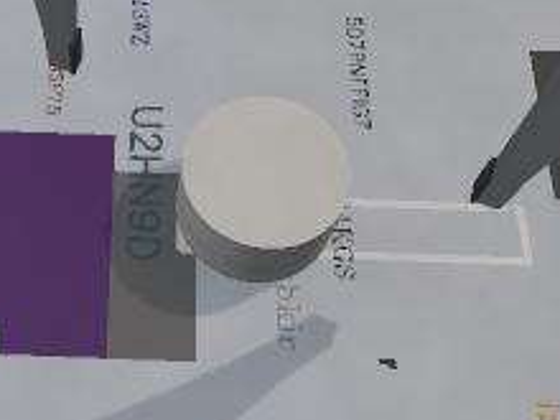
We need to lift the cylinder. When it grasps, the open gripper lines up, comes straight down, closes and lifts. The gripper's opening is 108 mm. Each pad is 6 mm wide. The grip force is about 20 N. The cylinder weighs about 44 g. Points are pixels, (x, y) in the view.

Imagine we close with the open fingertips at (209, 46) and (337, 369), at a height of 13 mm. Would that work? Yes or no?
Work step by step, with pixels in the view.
Way in: clear.
The fingers overlap it by 15 mm from their tips.
Width at the pads: 47 mm
Once gripped, the pads press on it head-on.
Weight: about 44 g
Center of mass: (260, 189), 2 mm horizontally from the middle of where it's gripped
The pads can hold that.
Answer: Yes
